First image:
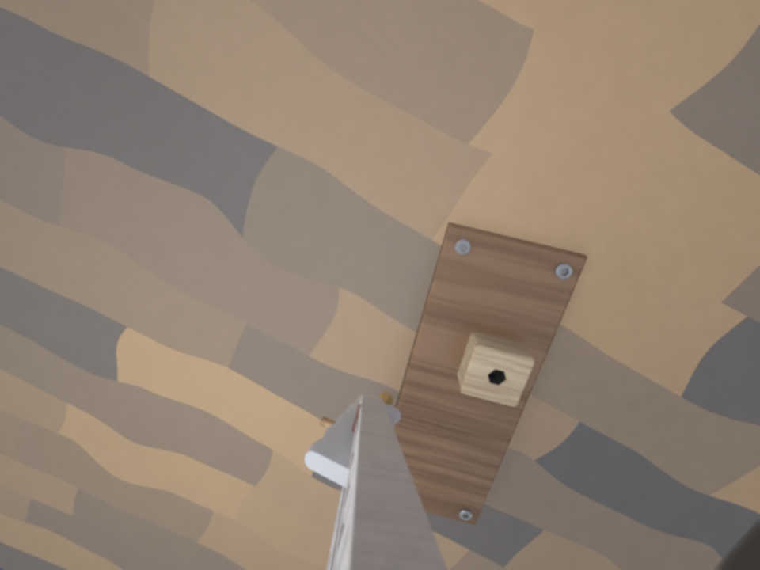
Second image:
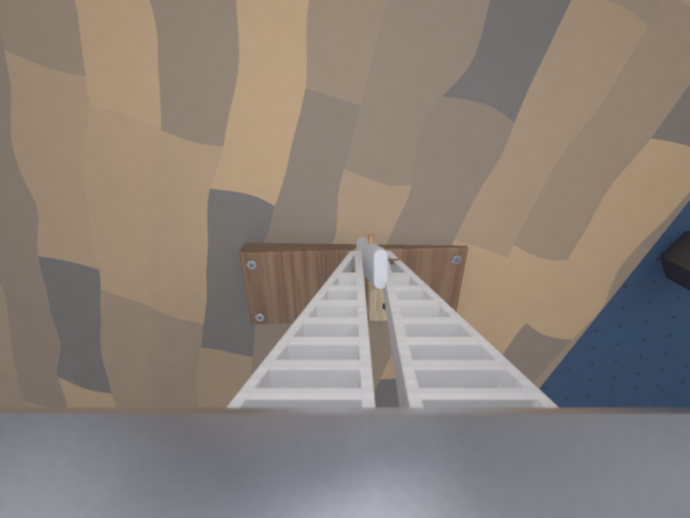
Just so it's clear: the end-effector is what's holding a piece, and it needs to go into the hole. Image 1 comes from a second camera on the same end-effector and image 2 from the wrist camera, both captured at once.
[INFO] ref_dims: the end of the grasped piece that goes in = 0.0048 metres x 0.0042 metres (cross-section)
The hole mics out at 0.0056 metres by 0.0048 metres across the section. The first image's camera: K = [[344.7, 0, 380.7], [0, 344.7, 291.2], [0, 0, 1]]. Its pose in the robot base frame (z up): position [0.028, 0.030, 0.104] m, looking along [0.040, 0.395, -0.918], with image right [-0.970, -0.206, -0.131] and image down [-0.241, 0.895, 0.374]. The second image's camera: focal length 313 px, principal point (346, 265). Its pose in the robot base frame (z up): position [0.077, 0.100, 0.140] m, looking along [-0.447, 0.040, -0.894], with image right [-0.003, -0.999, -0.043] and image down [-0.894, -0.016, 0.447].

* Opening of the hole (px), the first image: (497, 377)
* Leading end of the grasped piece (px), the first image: (386, 398)
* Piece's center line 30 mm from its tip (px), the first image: (342, 454)
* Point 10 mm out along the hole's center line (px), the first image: (504, 396)
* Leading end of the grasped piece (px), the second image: (359, 251)
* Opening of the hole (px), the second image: (387, 305)
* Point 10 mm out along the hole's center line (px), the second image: (391, 318)
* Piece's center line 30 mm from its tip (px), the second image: (376, 265)
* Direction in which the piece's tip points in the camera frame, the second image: [-0.15, -0.20, 0.97]
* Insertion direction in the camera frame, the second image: [-0.05, -0.45, 0.89]
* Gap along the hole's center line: 3.2 mm
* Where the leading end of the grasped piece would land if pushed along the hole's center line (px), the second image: (358, 248)
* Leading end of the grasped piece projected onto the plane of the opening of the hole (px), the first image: (387, 392)
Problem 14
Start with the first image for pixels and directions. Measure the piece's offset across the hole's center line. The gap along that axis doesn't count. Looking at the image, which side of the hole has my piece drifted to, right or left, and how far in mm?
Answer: Left, 33.0 mm
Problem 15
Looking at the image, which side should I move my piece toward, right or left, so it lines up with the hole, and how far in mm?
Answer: Right, 33.0 mm
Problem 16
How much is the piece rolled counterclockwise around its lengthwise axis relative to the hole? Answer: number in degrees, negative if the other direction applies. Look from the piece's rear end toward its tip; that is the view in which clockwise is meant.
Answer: 0.0
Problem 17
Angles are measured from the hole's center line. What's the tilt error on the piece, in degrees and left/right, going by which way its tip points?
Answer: 11.9° right
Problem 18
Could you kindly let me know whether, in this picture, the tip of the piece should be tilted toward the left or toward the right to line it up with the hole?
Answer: The tip should be tilted toward the left.
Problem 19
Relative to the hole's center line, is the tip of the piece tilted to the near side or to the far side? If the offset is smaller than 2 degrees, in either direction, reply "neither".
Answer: Far side
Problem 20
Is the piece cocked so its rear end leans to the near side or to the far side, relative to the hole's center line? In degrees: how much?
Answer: Near side, 10.8 degrees
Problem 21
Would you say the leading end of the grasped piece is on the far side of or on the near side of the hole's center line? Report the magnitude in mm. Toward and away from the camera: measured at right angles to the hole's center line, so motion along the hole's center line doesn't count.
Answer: Far side, 3.0 mm
